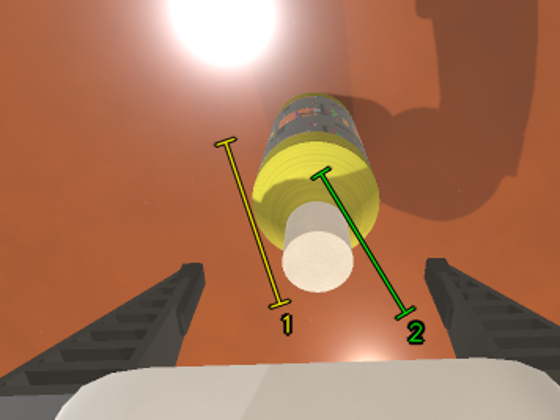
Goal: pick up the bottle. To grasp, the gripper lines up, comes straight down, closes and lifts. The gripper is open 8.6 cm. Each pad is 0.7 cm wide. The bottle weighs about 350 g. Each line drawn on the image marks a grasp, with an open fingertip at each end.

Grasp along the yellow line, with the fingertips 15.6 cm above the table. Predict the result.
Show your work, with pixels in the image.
Open fingertips: (225, 142) and (279, 304)
Way in: clear.
Between the pads: nothing. They close 0.8 cm to the side of it.
Answer: The fingers miss it, and close on air.
